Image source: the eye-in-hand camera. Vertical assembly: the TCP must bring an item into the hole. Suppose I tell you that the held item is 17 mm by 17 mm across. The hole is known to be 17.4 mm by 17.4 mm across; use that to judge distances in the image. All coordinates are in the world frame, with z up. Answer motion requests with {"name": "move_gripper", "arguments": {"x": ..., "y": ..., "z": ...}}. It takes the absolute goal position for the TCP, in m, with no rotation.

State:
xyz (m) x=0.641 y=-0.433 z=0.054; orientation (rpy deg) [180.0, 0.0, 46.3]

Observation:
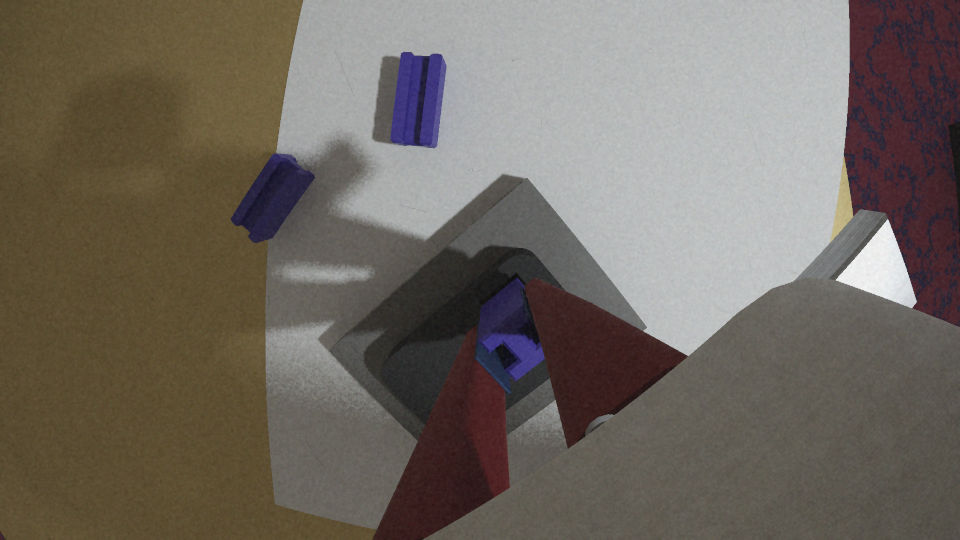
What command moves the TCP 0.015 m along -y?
{"name": "move_gripper", "arguments": {"x": 0.641, "y": -0.448, "z": 0.054}}
